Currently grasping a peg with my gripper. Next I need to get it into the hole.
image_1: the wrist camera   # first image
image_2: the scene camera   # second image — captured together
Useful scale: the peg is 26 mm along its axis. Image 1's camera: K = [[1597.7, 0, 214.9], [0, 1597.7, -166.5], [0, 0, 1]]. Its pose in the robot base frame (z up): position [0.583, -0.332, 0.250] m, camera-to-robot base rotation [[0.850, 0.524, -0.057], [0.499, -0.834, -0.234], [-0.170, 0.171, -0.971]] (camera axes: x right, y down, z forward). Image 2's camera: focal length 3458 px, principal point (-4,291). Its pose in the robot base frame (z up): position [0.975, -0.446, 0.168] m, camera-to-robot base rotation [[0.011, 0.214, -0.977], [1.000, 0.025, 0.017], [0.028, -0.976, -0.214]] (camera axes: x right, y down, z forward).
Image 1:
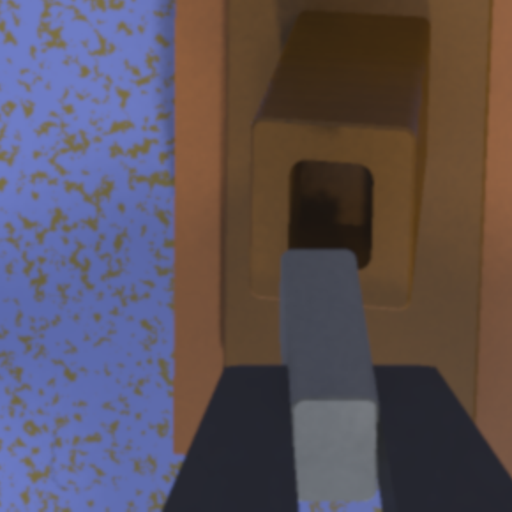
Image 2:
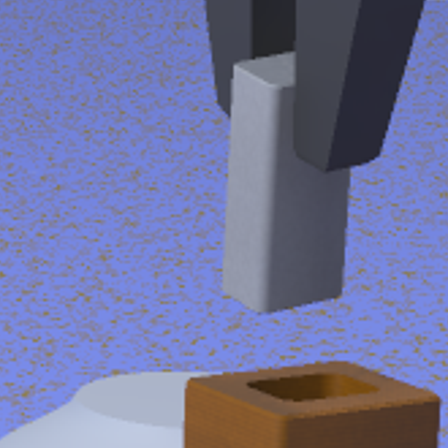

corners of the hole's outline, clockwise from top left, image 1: (289,158), (374,164), (371,272), (287,265)
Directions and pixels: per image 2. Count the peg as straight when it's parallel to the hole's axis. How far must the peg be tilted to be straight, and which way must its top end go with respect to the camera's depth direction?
12 degrees, top end away from the camera
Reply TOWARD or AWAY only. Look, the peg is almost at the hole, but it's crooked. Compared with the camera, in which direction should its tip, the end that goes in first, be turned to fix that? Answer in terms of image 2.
TOWARD
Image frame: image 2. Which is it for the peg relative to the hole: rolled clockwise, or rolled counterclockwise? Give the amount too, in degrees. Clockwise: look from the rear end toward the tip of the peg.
0 degrees
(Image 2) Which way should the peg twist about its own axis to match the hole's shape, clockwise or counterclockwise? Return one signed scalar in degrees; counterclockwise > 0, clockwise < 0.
0
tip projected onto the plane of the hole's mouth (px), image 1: (327,252)
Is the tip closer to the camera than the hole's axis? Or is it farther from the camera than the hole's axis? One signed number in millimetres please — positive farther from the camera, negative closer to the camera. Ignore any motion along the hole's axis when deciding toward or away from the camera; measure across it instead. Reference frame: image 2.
-2.5
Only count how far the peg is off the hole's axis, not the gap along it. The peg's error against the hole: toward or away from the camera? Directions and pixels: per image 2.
Toward
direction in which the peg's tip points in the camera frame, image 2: [-0.02, 0.91, 0.41]
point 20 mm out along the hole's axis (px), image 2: (321,207)
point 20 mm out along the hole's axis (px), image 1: (311,293)
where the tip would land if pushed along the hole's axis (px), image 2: (277,390)
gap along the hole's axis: 10.9 mm
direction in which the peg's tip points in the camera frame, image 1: [0.00, -0.28, 0.96]
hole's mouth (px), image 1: (330,215)
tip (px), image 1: (317,295)
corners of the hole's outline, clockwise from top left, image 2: (238,382), (335,371), (387,390), (289,402)
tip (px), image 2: (281,293)
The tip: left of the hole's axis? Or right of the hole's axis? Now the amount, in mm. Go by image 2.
left, 3.9 mm
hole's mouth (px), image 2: (312,386)
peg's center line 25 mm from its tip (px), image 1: (333,443)
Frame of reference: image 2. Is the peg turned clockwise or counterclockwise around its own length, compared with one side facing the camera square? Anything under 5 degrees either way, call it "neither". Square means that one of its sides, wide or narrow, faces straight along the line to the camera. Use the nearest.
counterclockwise
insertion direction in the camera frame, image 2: [-0.03, 0.98, 0.21]
